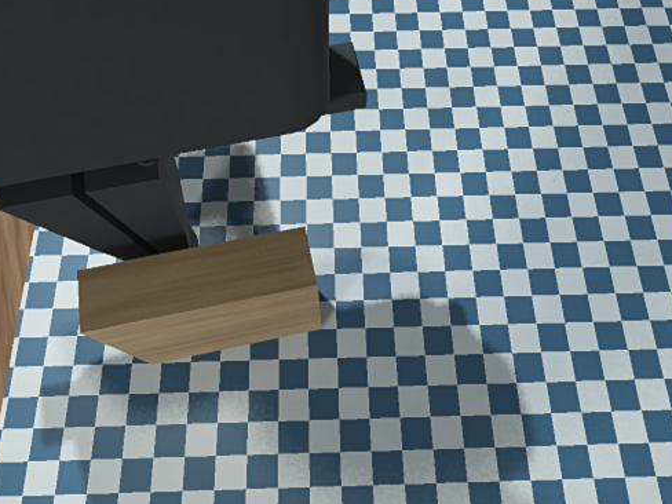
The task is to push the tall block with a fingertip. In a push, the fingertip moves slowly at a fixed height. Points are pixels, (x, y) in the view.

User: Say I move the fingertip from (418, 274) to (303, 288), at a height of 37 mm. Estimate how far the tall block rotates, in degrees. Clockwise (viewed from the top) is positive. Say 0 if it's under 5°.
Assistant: 0
